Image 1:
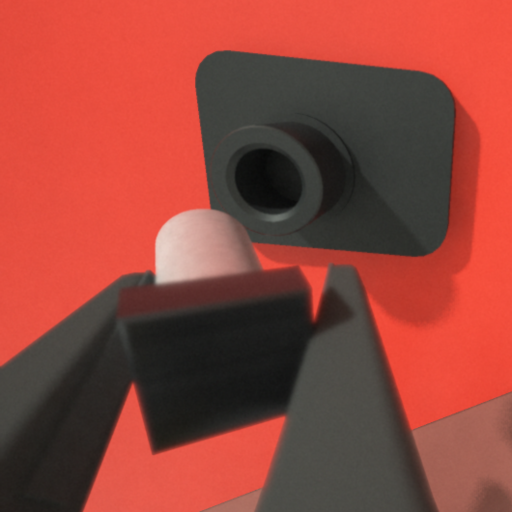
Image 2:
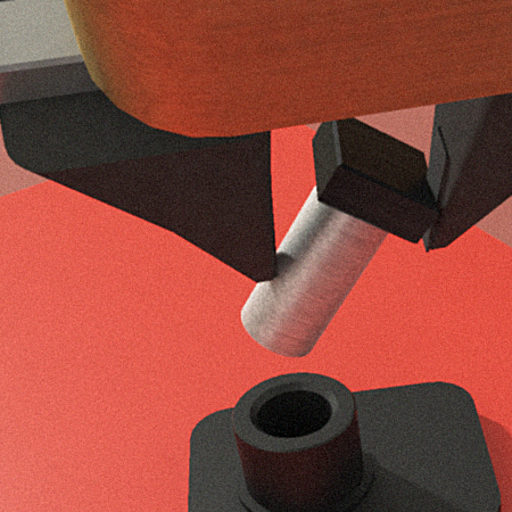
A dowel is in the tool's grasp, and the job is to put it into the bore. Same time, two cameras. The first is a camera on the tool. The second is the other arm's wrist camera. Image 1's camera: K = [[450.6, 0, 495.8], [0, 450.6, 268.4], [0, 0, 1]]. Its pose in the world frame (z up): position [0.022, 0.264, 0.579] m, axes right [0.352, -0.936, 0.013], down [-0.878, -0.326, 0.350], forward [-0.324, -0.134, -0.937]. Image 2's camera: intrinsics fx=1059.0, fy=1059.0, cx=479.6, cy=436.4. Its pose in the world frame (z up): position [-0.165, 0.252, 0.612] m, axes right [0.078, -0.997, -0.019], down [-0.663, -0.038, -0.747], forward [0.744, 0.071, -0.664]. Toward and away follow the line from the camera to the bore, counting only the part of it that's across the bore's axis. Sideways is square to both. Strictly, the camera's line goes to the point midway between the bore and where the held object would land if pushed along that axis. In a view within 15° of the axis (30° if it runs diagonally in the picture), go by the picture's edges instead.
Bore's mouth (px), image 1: [266, 183]
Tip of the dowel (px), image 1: [205, 247]
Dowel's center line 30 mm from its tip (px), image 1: [226, 335]
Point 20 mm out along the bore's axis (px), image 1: [213, 202]
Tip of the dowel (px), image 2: [277, 329]
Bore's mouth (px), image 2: [293, 409]
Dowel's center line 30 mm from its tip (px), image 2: [360, 196]
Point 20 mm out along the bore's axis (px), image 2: [278, 324]
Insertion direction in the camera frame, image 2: [0.02, 0.75, 0.66]
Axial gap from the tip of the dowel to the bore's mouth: 24 mm
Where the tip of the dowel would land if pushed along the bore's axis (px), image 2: [296, 432]
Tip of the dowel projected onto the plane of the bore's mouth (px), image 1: [268, 214]
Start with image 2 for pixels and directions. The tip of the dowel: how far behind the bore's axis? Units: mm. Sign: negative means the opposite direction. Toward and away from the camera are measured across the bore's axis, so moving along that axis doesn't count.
-7
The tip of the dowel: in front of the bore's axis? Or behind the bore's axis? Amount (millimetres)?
In front, 7 mm
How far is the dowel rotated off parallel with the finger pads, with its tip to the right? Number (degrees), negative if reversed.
-32.7
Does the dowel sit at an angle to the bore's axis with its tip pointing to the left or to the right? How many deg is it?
Left, 33.3°
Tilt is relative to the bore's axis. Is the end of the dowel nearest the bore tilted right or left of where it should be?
left
